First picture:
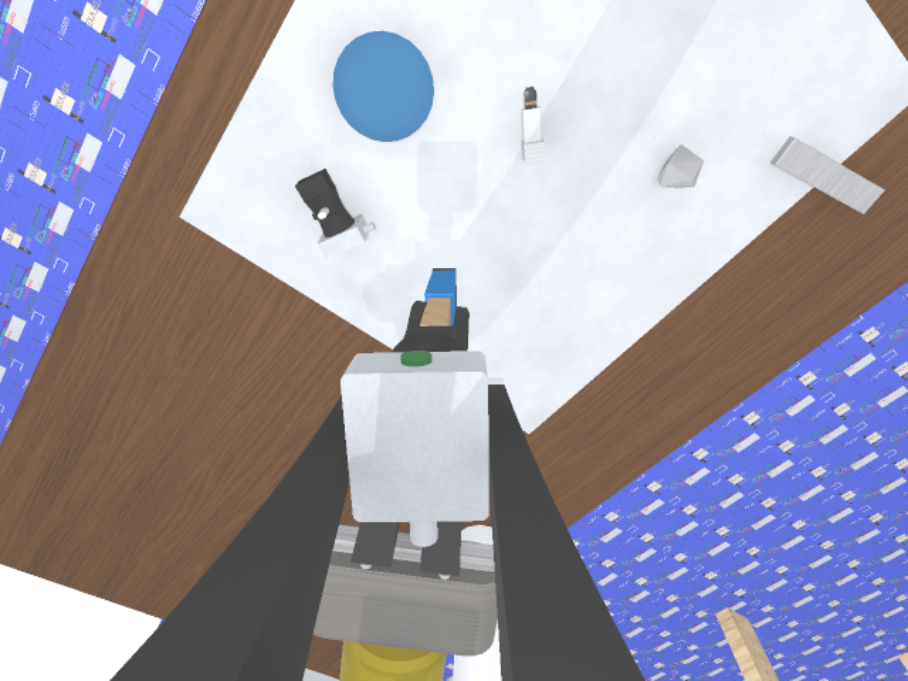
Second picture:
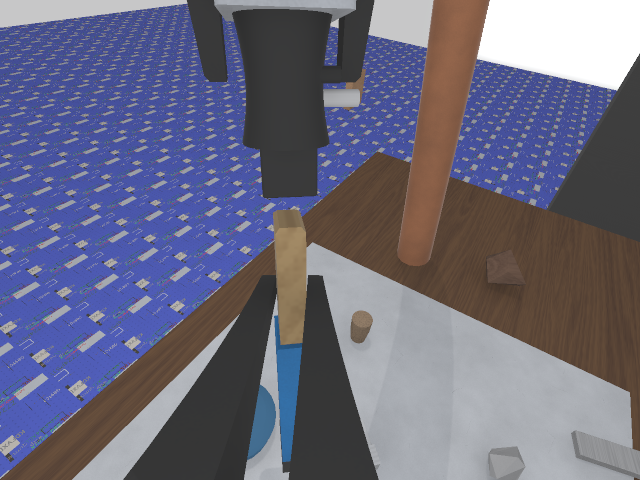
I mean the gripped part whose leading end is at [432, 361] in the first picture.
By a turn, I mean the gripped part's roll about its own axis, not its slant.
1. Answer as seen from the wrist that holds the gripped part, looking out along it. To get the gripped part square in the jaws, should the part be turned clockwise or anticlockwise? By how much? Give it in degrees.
0 degrees
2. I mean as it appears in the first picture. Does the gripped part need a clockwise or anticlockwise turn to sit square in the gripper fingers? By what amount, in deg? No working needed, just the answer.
0 degrees
